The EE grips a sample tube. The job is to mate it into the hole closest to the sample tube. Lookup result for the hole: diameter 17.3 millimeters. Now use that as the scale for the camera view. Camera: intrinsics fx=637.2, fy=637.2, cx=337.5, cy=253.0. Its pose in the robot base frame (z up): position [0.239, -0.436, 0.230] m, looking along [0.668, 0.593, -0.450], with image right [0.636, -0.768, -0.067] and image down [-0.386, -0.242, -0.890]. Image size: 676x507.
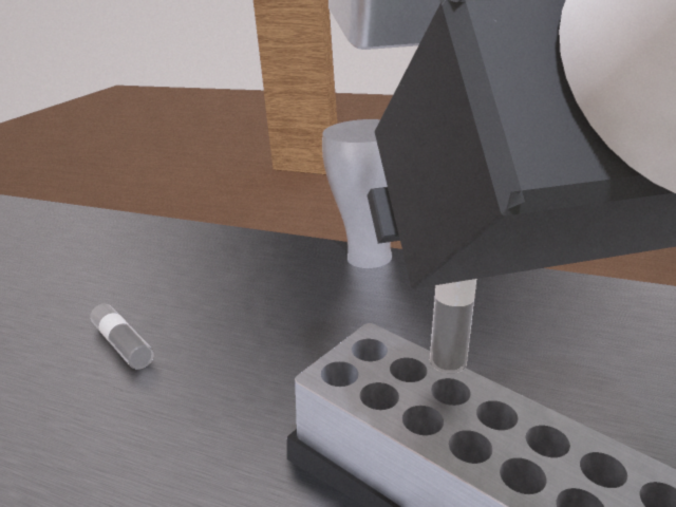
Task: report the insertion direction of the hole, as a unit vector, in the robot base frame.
[0.00, 0.10, -1.00]
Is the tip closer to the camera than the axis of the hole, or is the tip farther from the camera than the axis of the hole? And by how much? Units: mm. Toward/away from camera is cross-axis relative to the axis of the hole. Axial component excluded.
farther, 4.0 mm
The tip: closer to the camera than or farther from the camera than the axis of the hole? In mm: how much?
farther, 4.0 mm
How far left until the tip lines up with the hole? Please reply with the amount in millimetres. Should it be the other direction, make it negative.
-2.7
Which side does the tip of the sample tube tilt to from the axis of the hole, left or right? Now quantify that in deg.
right, 1°
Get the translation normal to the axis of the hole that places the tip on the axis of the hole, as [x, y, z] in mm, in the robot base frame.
[-2.4, -4.2, -0.4]
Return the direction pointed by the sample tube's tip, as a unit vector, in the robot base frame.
[-0.05, 0.05, -1.00]
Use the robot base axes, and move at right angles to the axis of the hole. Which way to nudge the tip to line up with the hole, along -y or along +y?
-y
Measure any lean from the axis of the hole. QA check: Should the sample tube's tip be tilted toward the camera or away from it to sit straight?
The tip should be tilted 4° away from the camera.
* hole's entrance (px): [450, 391]
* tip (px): [447, 363]
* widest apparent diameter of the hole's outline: 40 px
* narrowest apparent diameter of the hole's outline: 26 px
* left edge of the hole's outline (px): [431, 388]
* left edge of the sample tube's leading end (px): [431, 361]
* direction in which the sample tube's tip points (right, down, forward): [0.00, 0.89, 0.45]
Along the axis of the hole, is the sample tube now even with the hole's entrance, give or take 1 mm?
no
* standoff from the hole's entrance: 12.2 mm
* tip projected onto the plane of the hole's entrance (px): [445, 384]
